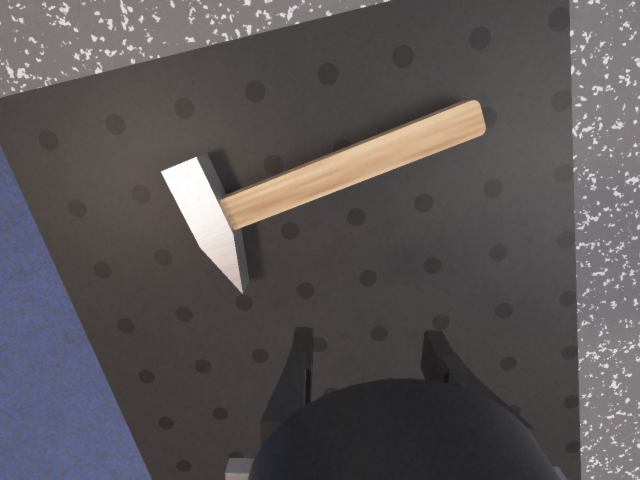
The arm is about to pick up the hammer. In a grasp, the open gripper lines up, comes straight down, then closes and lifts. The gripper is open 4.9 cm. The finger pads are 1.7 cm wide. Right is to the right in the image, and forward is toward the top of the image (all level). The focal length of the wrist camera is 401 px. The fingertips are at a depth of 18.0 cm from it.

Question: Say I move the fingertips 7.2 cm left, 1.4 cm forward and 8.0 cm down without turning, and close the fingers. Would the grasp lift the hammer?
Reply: Yes.

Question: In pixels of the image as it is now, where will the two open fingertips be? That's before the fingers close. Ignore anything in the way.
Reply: (202, 254) and (280, 256)

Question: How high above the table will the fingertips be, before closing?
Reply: 0.5 cm

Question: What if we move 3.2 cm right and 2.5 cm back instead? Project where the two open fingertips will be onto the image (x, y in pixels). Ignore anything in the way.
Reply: (382, 393) and (487, 396)

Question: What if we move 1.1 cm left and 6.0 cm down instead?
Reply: (296, 289) and (379, 291)
